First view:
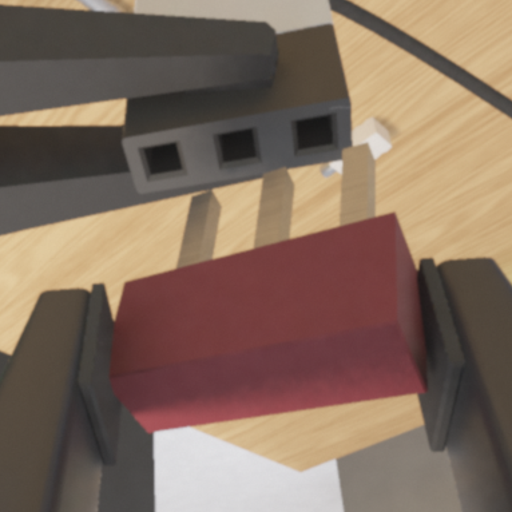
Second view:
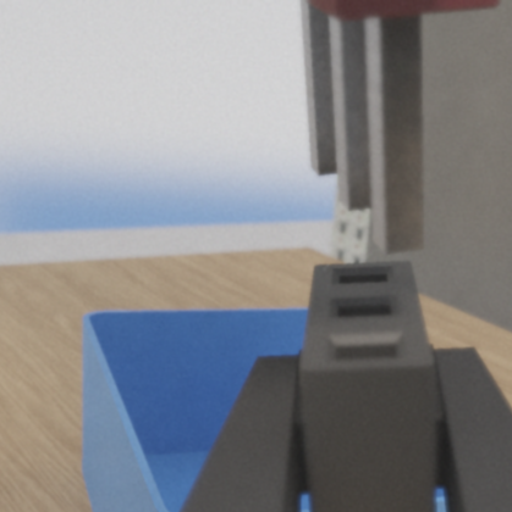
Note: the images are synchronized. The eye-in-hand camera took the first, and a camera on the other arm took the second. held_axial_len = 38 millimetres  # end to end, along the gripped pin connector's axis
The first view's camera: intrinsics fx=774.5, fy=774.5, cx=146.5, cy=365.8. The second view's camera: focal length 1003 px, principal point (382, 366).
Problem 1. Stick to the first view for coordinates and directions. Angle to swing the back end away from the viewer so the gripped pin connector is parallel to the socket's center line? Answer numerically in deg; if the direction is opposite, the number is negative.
-1

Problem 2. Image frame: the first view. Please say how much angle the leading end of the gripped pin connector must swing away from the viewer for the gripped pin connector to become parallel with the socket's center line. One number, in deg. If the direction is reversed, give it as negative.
1

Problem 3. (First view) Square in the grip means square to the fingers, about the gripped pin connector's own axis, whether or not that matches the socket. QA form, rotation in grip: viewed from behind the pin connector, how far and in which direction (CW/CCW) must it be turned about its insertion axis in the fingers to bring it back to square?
21° CW

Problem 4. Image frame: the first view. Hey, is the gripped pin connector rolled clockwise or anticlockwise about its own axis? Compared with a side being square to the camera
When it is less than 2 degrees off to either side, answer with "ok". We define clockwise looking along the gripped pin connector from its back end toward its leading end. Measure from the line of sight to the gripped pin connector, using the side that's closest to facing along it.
Anticlockwise

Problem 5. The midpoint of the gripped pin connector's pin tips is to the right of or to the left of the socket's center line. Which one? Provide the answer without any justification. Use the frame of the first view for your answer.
Right

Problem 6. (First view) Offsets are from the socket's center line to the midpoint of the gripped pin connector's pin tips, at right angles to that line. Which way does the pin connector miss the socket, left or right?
right

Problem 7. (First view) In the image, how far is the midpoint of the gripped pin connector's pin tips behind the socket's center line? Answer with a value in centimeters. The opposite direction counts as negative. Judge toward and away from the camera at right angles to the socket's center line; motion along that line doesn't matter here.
0.0

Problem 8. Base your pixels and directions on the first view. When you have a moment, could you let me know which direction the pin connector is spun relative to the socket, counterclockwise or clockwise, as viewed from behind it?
Counterclockwise

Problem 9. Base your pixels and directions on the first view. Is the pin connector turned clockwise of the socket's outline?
No.

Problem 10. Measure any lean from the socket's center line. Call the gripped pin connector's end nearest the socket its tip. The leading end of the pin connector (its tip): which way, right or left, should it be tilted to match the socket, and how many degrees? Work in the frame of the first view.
Left, 8°

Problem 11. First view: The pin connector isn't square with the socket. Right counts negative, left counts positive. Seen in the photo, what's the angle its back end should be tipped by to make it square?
-8°
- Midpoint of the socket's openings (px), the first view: (237, 148)
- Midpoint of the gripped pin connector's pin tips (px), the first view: (279, 179)
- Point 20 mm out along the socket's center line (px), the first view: (242, 234)
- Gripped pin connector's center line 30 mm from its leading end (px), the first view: (261, 334)
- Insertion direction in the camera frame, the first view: [0.04, -0.78, 0.62]
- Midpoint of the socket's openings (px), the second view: (364, 306)
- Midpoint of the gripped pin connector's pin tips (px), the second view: (360, 203)
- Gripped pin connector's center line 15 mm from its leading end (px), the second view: (354, 51)
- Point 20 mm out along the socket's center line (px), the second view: (355, 98)
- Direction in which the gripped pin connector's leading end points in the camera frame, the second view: [0.03, 0.88, 0.48]
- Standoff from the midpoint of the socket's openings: 0.9 cm
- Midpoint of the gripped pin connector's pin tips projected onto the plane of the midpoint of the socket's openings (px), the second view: (364, 290)
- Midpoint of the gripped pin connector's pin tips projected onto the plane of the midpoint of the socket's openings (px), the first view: (275, 142)
